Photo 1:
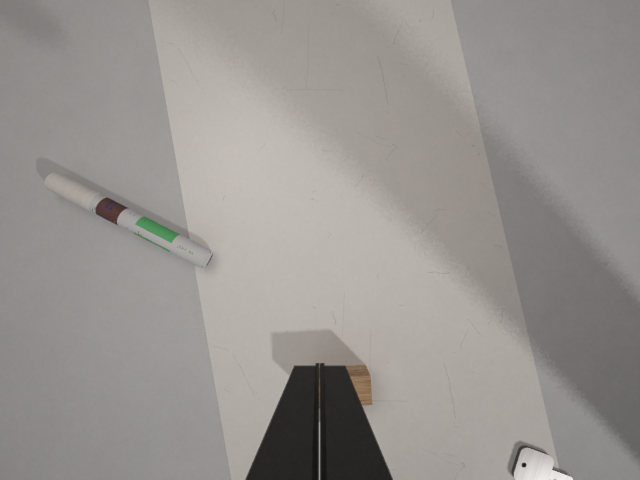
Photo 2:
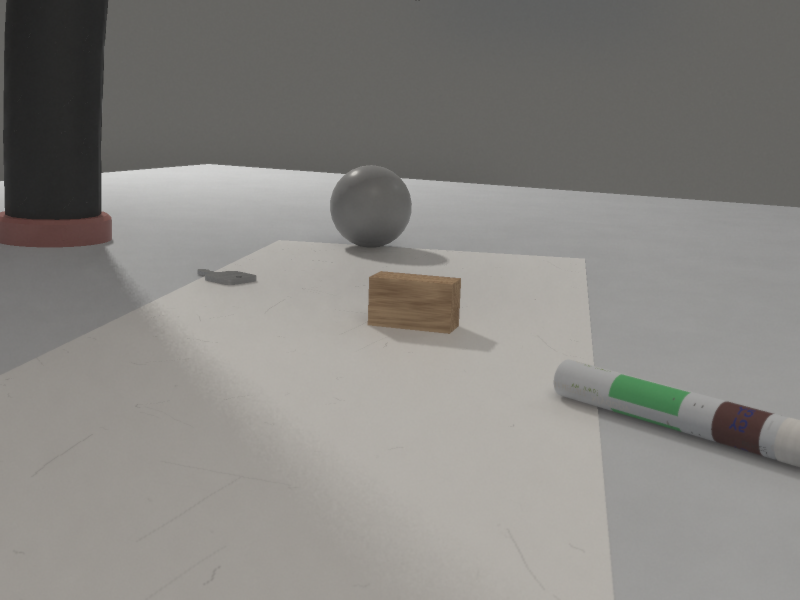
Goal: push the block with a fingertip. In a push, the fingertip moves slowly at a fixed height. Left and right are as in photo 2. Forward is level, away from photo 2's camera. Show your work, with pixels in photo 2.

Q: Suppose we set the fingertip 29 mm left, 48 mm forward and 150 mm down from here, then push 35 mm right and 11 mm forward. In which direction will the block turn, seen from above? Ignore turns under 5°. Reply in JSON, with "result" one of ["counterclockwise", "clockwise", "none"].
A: Center of mass: (414, 301)
Path: (347, 292) to (412, 291)
The line of the push goes through the center of mass.
The fingertip meets that side 55° from head-on, so it slides along it, and the force ends up left of the center of mass.
That turns it clockwise.
Answer: {"result": "clockwise"}
